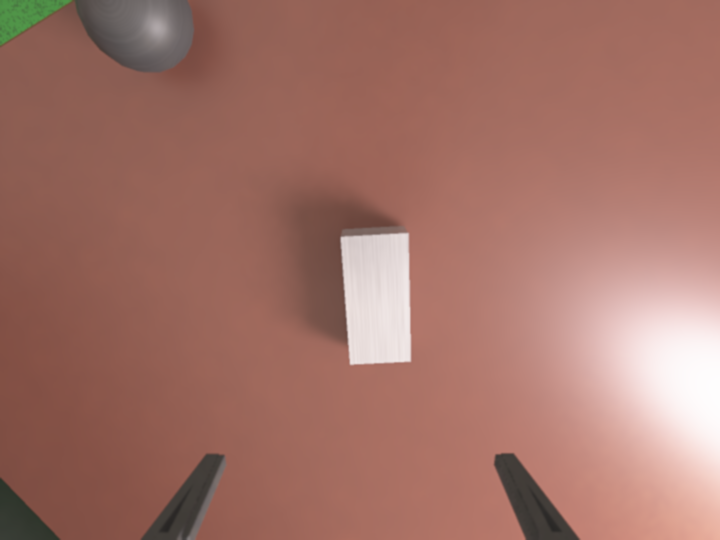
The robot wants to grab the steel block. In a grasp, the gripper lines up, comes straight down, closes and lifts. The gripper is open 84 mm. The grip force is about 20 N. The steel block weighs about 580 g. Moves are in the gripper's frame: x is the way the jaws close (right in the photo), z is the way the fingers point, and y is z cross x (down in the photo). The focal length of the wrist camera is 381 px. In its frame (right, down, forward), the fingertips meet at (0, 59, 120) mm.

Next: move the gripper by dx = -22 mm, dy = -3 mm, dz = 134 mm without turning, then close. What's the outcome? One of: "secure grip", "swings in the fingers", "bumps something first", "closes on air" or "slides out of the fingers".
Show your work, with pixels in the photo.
Open fingertips: (261, 294) and (391, 294)
Their height above the table: 11 mm
Way in: a finger hits the steel block at (395, 303).
Answer: bumps something first
